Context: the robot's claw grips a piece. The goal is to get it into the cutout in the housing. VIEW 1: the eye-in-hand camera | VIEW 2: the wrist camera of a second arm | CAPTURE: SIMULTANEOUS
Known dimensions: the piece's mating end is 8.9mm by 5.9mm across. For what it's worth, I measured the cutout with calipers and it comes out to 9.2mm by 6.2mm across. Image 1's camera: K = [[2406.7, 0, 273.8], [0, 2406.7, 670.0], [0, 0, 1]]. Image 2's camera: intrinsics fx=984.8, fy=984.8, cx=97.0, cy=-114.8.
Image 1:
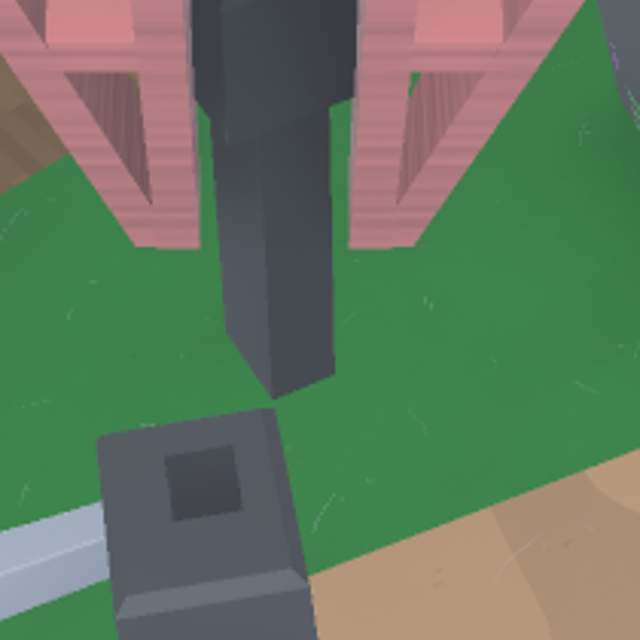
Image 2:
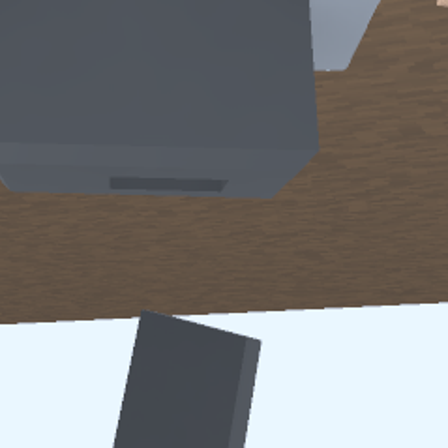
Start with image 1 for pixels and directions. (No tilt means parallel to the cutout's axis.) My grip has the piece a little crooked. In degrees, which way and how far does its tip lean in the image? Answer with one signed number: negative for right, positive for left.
3.4°
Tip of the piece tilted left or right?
Left
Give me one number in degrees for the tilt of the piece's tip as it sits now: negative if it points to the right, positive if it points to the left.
+3.4°
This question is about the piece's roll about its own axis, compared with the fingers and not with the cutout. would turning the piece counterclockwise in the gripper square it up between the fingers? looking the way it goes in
no
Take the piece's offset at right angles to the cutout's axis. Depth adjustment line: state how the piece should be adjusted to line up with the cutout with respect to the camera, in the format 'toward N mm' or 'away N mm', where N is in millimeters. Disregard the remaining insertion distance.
toward 3 mm
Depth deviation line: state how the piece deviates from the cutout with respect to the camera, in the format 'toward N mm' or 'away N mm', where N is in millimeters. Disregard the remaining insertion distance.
away 3 mm
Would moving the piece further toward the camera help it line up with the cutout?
Yes
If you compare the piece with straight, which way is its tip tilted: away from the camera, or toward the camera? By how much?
Away from the camera, 12.1 degrees
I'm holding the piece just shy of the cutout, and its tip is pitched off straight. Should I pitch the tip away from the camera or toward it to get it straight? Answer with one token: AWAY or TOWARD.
TOWARD
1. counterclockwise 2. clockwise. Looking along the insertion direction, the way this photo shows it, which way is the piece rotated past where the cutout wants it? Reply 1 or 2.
1
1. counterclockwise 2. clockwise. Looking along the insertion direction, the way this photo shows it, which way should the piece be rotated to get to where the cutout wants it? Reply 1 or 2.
2
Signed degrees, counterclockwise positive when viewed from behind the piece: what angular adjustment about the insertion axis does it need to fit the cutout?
-19.5
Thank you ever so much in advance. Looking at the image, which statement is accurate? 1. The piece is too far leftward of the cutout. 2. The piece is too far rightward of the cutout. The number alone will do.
2
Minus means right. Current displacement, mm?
-8 mm
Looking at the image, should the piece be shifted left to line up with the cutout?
Yes
